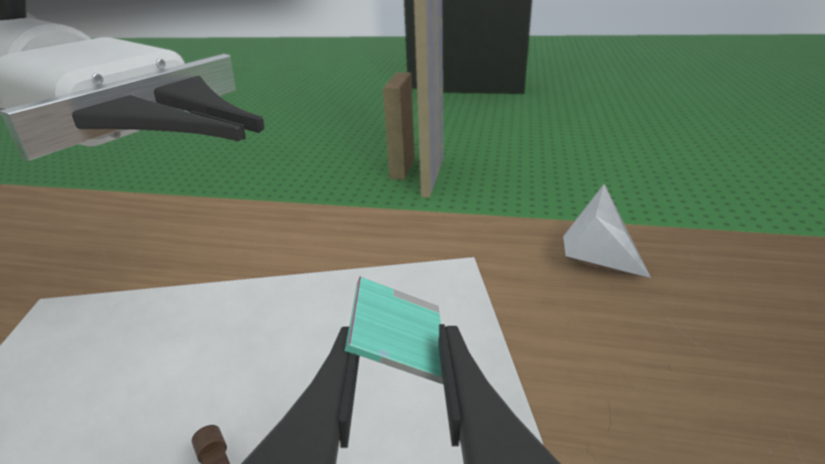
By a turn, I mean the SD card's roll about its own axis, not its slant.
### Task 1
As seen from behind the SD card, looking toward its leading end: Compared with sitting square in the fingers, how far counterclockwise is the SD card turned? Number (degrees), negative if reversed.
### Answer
-23
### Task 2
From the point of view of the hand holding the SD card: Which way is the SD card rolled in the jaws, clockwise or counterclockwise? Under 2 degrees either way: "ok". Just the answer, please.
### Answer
Clockwise
